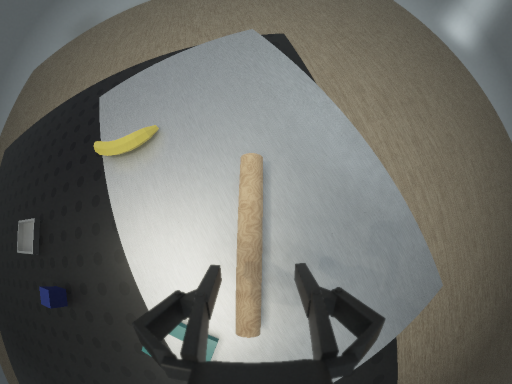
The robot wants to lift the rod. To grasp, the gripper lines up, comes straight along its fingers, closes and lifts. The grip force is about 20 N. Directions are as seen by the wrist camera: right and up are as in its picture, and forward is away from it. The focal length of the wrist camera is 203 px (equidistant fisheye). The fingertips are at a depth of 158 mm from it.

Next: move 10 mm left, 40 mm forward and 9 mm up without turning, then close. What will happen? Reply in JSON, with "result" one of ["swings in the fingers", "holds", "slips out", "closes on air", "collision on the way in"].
{"result": "closes on air"}

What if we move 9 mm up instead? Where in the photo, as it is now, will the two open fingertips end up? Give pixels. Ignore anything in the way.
(220, 262) and (295, 261)

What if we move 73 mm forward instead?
(231, 249) and (283, 248)

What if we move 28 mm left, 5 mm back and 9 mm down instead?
(188, 282) and (260, 284)
